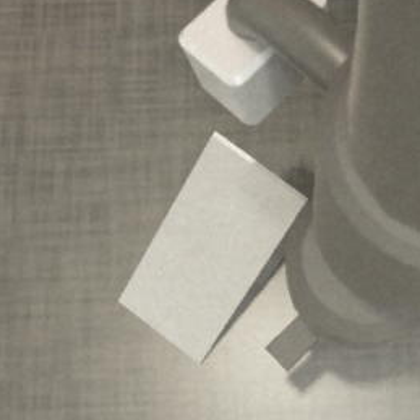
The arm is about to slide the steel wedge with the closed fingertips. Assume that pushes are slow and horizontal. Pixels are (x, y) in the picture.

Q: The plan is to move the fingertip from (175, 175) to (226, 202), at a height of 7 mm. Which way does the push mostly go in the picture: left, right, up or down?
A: right

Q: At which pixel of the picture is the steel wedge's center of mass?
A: (226, 236)

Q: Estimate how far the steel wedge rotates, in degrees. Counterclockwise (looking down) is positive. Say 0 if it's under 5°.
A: -20
